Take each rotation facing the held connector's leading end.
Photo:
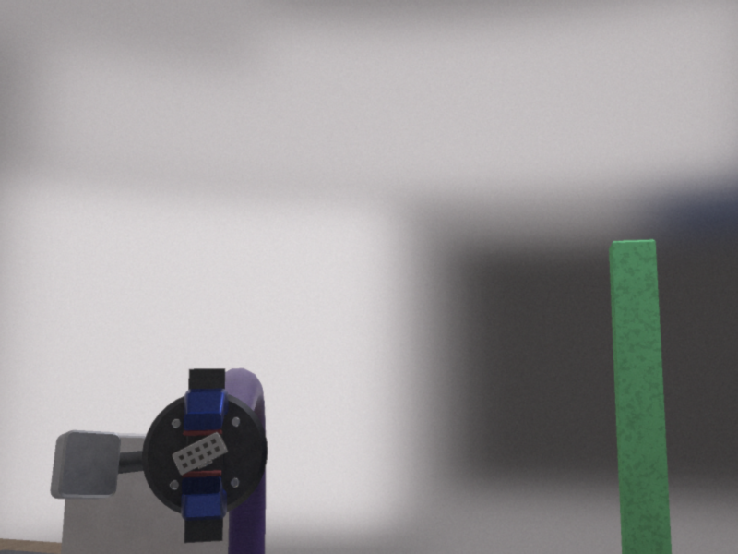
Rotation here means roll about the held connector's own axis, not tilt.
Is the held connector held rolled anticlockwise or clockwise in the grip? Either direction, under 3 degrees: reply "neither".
anticlockwise
